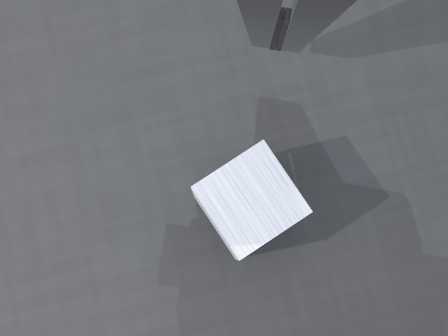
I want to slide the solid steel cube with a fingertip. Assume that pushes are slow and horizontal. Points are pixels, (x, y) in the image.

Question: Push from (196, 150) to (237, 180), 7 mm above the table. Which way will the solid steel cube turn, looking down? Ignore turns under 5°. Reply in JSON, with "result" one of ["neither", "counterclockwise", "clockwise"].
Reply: {"result": "clockwise"}
